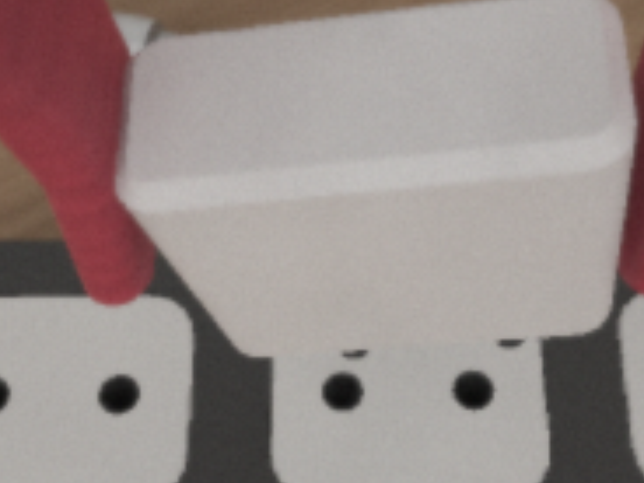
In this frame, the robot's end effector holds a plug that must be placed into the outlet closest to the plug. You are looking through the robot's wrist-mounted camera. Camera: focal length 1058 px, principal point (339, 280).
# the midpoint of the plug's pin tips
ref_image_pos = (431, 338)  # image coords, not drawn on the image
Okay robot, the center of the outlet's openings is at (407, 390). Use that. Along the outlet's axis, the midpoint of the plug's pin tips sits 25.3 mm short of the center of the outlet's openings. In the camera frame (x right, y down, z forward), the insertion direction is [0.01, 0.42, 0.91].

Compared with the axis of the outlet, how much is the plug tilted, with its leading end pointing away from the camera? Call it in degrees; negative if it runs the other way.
3

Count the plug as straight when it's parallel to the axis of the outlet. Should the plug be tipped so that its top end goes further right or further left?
right

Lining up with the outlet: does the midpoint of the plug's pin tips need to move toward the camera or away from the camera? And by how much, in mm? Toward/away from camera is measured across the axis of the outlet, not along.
away, 1.5 mm

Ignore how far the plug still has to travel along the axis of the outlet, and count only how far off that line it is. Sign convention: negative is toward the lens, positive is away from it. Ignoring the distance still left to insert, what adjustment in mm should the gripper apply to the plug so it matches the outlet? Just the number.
1.5

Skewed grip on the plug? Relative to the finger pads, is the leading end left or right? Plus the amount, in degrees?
right, 10°

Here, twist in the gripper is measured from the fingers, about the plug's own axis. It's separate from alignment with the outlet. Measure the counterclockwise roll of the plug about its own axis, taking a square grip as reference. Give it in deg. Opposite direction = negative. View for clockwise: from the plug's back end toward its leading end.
0

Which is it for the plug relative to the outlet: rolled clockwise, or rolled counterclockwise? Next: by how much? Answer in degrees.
0°
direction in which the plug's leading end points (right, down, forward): [0.18, 0.40, 0.90]
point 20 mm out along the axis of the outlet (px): (415, 340)
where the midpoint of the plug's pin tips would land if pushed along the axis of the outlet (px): (419, 402)
